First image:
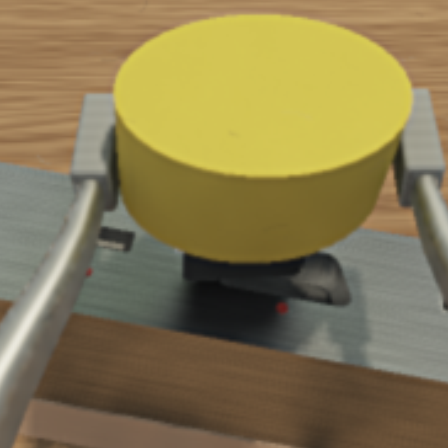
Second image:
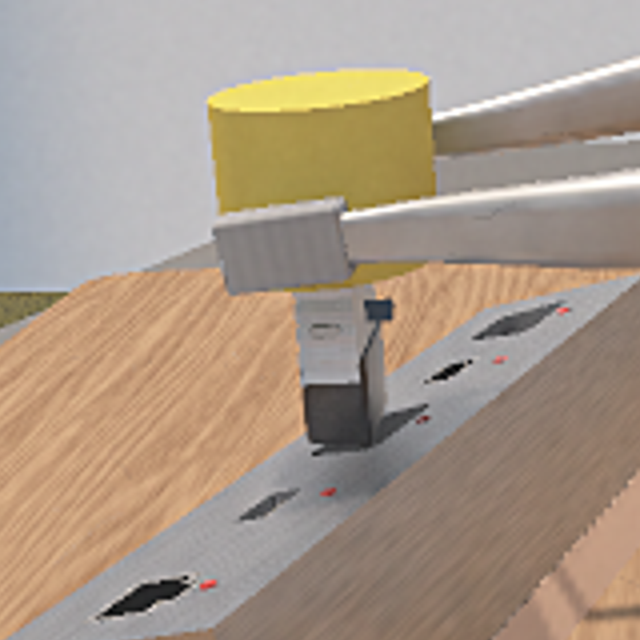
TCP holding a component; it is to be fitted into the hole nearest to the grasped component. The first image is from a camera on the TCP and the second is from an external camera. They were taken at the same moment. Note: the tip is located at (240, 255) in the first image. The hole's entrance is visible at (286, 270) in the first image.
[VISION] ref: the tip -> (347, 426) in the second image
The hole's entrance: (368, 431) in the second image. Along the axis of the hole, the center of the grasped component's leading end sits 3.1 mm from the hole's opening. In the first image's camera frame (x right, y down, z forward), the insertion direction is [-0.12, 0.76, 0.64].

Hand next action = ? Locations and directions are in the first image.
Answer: Swing the component's back end 12° away from the camera, pivoting on its tip. Twist it 15° clockwise, as seen from its back end. Move the component 8.9 mm right and 1.6 mm away from the camera. Then slide it straight in.
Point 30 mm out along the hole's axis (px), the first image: (315, 149)
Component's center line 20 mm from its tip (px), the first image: (249, 194)
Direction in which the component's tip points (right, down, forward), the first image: [-0.08, 0.60, 0.79]
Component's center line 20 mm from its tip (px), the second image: (335, 286)
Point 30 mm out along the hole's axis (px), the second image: (311, 230)
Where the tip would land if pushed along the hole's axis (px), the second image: (352, 447)
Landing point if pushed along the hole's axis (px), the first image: (238, 267)
